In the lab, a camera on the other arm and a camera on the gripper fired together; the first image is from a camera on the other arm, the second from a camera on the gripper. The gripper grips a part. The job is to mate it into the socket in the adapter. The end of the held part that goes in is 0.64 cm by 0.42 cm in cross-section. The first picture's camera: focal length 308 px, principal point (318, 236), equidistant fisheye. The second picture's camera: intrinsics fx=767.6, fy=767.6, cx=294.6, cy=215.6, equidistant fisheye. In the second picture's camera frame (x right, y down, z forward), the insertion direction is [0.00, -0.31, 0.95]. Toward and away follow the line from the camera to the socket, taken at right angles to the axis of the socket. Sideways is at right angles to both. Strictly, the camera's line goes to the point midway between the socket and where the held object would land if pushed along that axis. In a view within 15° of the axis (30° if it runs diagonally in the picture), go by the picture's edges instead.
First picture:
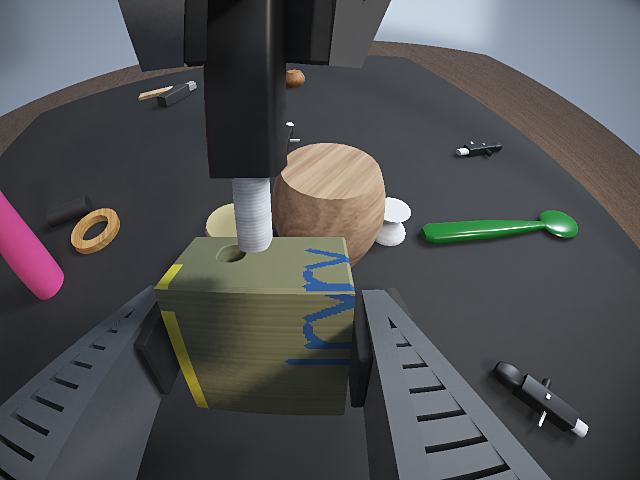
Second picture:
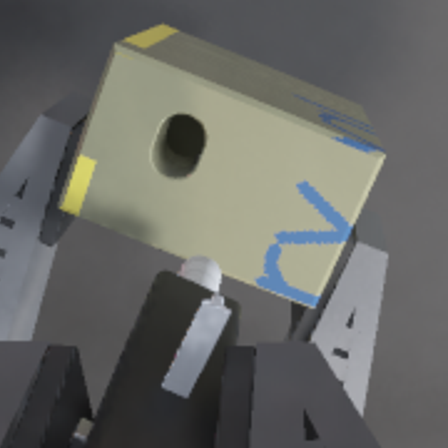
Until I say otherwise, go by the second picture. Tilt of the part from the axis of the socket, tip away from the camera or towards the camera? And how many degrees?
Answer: 0°
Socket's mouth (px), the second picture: (178, 146)
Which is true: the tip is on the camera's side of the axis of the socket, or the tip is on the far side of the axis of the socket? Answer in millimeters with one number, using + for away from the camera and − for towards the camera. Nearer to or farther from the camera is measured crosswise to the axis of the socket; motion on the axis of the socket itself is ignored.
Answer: 10.5
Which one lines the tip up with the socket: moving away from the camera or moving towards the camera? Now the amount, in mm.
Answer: 10.5 mm towards
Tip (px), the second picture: (196, 282)
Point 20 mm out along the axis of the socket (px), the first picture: (221, 139)
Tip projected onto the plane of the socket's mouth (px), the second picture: (203, 258)
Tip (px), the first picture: (255, 242)
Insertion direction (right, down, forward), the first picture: [0.00, 0.92, 0.40]
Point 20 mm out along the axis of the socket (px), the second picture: (142, 201)
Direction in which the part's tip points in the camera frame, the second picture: [0.00, -0.31, 0.95]
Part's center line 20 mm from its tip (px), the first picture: (247, 90)
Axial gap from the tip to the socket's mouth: 6.9 mm
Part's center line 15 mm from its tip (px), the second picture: (176, 351)
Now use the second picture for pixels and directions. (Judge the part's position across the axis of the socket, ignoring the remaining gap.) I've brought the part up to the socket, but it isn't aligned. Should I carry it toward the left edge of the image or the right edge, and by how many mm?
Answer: The left edge, 7.4 mm
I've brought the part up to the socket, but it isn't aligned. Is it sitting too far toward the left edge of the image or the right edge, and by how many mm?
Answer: The right edge, 7.4 mm
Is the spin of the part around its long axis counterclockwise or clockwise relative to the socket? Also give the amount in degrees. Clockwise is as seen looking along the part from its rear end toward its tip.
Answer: 3° clockwise
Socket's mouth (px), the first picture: (232, 252)
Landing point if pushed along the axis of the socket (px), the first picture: (260, 285)
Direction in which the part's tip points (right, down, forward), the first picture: [0.00, 0.92, 0.40]
